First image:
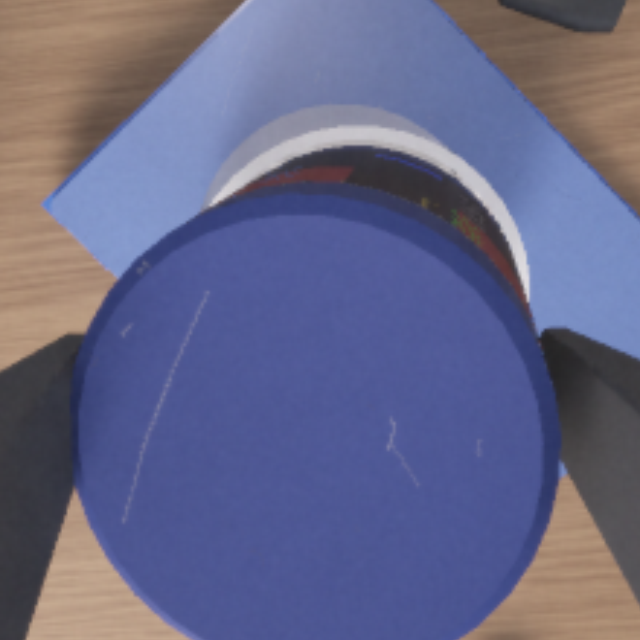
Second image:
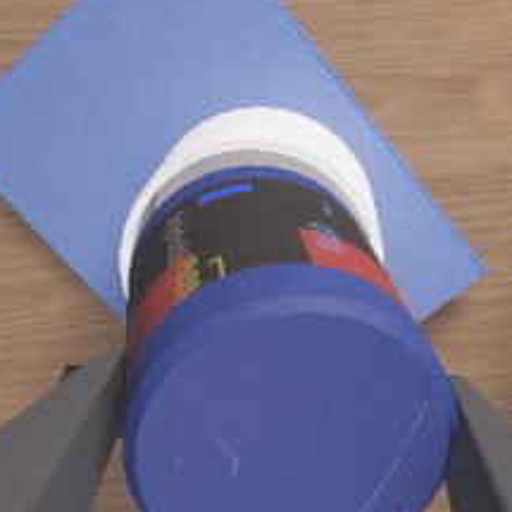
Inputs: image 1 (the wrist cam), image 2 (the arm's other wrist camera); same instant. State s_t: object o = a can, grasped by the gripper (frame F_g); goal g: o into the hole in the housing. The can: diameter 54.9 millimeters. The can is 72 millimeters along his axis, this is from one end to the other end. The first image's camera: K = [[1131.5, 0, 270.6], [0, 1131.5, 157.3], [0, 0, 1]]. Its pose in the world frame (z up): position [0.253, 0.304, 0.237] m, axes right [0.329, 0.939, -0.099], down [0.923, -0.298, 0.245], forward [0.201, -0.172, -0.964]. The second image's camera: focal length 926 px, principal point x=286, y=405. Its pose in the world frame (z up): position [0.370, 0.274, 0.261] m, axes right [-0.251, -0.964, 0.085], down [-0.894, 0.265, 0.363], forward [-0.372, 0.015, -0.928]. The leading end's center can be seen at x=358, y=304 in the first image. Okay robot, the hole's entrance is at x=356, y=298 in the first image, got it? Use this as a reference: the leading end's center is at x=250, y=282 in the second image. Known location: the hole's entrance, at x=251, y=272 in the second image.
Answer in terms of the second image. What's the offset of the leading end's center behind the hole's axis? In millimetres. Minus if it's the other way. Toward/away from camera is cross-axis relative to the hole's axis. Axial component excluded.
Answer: 0.5
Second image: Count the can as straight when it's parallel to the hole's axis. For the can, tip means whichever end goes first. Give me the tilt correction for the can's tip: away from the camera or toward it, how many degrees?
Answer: Away from the camera, 2°
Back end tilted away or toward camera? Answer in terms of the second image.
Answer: away
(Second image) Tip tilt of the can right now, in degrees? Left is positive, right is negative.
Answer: +10°
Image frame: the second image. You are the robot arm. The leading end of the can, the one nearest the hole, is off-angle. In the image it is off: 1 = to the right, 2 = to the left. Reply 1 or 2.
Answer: 2
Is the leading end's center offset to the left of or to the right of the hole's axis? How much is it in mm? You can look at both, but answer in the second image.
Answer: Right, 0.2 mm
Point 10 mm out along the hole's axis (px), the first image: x=361, y=314
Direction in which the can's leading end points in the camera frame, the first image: [0.16, -0.09, 0.98]
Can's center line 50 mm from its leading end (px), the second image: x=278, y=390
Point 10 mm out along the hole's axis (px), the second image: x=248, y=287
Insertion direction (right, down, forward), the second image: [0.03, -0.45, 0.89]
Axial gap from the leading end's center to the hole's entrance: 5.5 mm
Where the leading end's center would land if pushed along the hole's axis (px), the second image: x=252, y=274
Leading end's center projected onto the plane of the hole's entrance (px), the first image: x=355, y=296
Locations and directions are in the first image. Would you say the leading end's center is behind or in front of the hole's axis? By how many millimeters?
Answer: In front, 0.5 mm
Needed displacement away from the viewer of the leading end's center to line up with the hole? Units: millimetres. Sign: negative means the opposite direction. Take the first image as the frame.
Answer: 0.5
